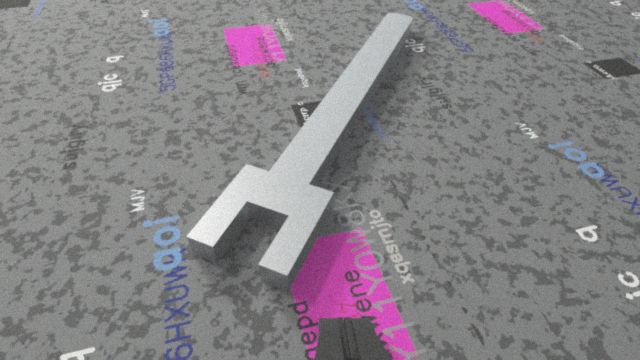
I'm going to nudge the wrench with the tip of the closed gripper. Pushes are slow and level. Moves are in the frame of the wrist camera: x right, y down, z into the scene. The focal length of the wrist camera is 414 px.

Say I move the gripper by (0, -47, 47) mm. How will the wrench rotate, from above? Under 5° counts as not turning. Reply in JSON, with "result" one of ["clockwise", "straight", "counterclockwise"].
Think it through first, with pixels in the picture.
The push goes from (343, 325) to (337, 170).
In the picture, it goes mostly up.
The center of mass is at (338, 113).
The push's line passes through the center of mass.
Pushing up, through the center of mass, slides it with almost no turn.
Answer: {"result": "straight"}
